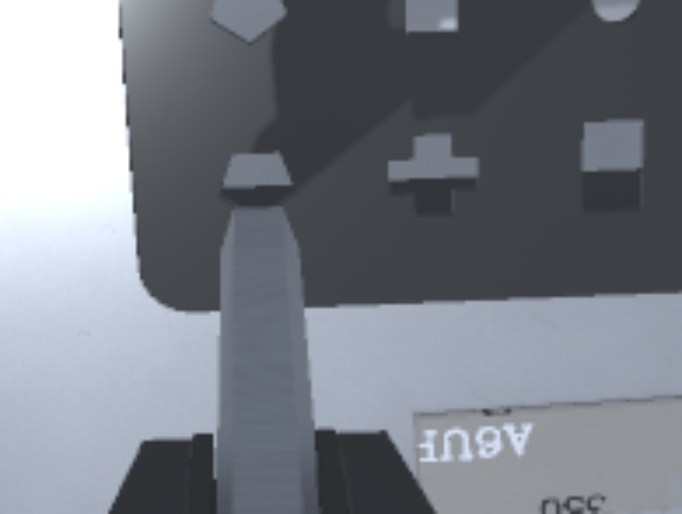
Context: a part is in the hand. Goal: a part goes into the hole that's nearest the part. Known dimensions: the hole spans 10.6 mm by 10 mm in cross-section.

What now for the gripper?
It's lined up and straight, so slide it straight in.
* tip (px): x=259, y=238
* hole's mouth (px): x=257, y=184
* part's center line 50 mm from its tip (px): x=266, y=464
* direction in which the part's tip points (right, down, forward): [0.05, -0.33, 0.94]
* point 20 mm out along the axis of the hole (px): x=260, y=249
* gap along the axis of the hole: 17 mm
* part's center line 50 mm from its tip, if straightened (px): x=270, y=464
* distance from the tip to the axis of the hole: 0 mm
